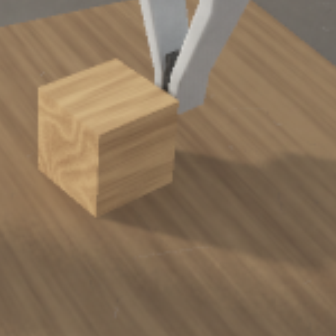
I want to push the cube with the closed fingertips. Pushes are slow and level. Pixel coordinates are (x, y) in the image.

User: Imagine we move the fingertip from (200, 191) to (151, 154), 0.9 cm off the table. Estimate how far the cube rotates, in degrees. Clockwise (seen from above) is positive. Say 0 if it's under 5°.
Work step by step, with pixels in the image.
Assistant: In the image, it goes mostly left.
The center of mass is at (106, 135). Projected to the push's height, it's at (105, 159).
The push's line passes above the center of mass.
Pushing left, above the center of mass, turns it counterclockwise.
Answer: -35
